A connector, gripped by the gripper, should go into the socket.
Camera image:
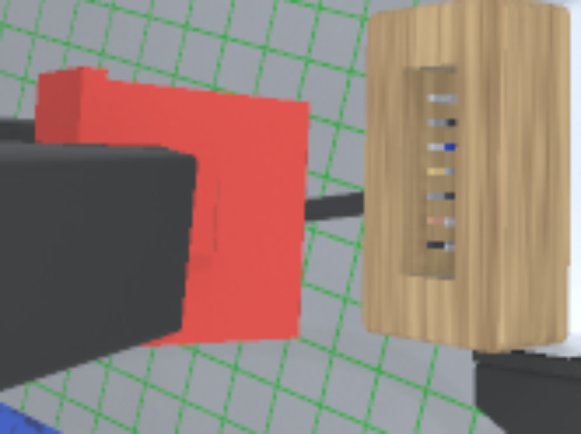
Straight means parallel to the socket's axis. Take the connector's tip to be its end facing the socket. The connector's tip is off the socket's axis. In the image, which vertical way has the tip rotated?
Down

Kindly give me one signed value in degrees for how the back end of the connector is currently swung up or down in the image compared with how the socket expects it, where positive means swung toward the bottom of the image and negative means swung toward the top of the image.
-2°

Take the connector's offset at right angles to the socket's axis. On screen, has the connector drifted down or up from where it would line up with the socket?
Down

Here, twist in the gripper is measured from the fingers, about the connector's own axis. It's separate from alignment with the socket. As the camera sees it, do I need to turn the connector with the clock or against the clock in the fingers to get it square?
with
